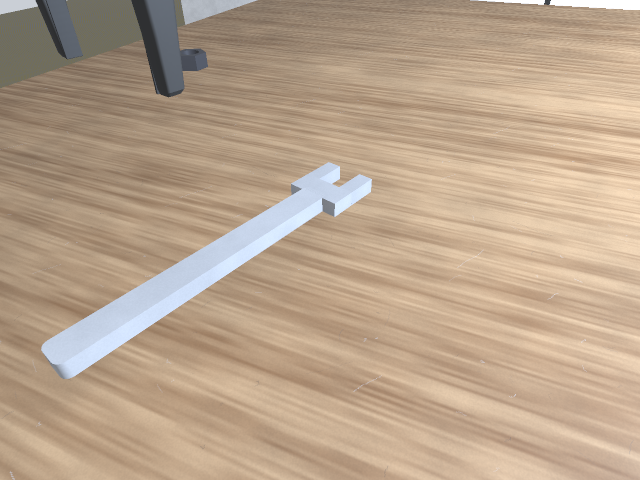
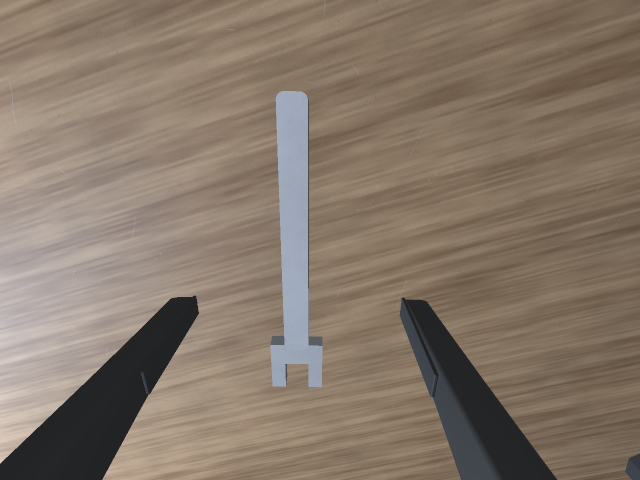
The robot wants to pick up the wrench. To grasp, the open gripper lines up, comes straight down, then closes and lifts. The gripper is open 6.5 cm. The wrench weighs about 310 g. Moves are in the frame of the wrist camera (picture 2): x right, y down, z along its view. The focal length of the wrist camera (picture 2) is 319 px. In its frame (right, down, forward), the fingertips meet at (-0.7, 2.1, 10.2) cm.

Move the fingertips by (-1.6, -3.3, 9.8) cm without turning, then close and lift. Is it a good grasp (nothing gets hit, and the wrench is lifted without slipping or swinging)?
Yes.

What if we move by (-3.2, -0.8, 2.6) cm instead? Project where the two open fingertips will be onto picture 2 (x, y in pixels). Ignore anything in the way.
(143, 271) and (304, 273)

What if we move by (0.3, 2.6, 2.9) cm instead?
(231, 352) and (389, 354)
